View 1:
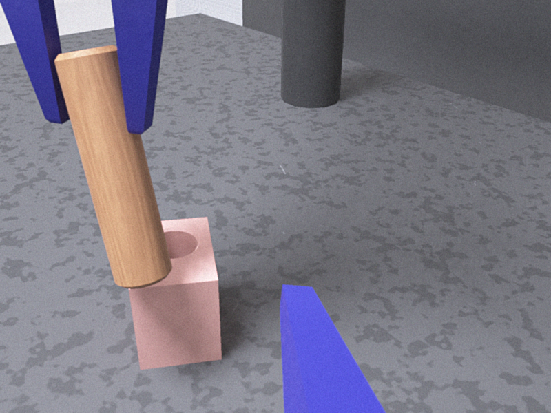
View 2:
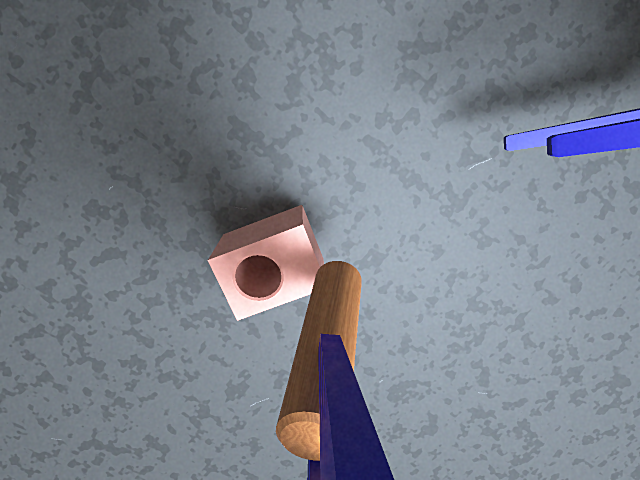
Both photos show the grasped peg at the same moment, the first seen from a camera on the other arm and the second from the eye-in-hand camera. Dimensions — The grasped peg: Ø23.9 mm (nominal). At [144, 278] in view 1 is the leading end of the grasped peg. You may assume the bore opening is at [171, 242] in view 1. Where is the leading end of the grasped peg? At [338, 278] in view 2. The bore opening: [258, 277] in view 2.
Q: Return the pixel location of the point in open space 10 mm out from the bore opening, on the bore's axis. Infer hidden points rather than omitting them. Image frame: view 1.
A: [170, 225]
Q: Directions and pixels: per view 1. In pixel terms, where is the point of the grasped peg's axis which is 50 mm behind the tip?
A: [115, 161]
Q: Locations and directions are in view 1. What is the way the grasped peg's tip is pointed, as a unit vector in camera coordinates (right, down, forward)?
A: [0.17, 0.94, 0.30]
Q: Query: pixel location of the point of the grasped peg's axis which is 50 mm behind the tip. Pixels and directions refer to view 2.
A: [326, 347]
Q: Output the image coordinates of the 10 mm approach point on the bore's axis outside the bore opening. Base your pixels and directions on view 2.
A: [256, 285]
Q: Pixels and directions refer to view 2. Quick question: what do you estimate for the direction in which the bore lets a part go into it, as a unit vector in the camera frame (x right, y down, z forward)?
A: [-0.05, -0.30, 0.95]
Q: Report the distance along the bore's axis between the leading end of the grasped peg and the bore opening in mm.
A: 11 mm
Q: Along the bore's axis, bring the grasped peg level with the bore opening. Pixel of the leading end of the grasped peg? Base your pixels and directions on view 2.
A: [336, 270]
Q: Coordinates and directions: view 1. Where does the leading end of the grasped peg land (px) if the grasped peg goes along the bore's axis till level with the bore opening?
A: [147, 299]
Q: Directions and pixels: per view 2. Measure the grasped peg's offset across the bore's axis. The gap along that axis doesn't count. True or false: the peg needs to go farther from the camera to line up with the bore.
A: True
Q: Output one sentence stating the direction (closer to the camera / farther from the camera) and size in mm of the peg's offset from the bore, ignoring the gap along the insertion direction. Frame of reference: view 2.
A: The peg is 4 mm closer to the camera.
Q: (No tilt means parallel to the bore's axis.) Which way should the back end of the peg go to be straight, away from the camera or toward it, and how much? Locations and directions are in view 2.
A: Toward the camera, 13 degrees.
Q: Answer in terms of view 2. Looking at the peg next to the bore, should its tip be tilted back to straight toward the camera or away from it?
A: Its tip should be tilted back away from the camera.
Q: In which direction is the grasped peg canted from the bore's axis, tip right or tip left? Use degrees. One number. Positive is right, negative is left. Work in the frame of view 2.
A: 11
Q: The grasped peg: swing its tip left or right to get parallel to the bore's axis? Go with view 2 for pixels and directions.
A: left
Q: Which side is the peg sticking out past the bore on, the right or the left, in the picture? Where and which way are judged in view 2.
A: right
